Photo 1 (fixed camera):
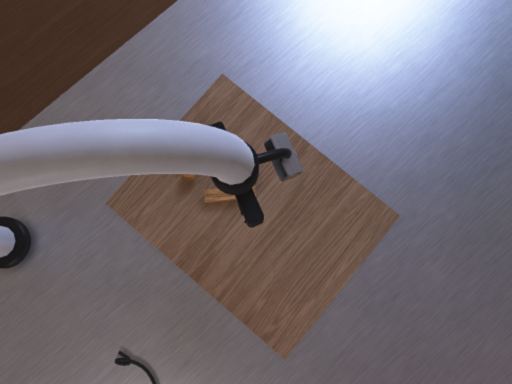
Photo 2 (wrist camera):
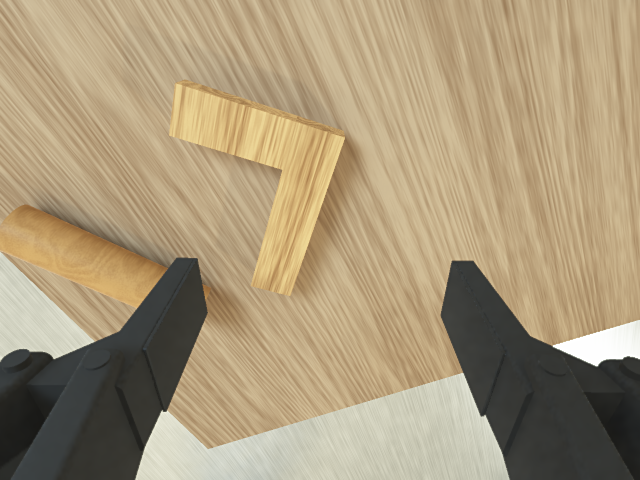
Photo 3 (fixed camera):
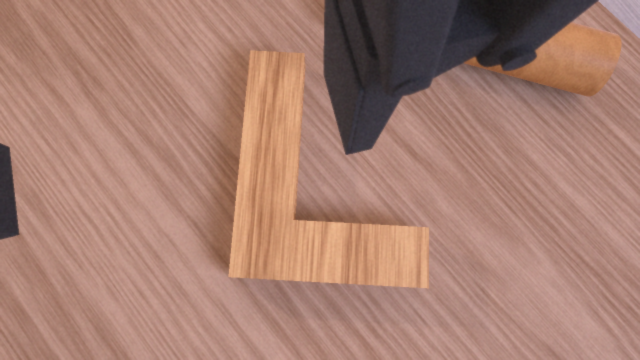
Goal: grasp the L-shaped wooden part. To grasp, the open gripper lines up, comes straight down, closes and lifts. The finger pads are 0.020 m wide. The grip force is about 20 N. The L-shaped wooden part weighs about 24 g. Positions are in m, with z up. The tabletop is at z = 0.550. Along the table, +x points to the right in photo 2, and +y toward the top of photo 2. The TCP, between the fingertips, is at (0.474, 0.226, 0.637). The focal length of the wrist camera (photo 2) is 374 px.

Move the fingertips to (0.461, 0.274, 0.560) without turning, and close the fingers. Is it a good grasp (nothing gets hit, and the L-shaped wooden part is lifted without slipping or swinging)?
No.
